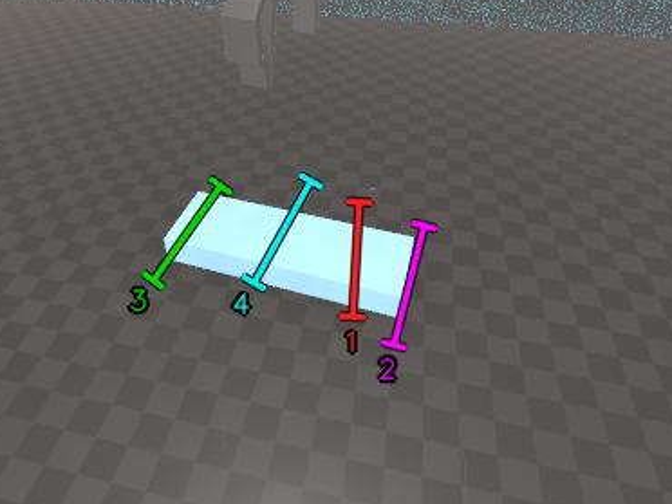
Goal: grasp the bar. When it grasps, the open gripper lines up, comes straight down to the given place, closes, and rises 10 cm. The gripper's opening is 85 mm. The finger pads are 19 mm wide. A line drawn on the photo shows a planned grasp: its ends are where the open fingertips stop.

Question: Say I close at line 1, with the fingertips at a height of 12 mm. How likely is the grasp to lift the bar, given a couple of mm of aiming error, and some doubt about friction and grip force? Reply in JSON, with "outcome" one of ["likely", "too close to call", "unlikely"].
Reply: {"outcome": "likely"}
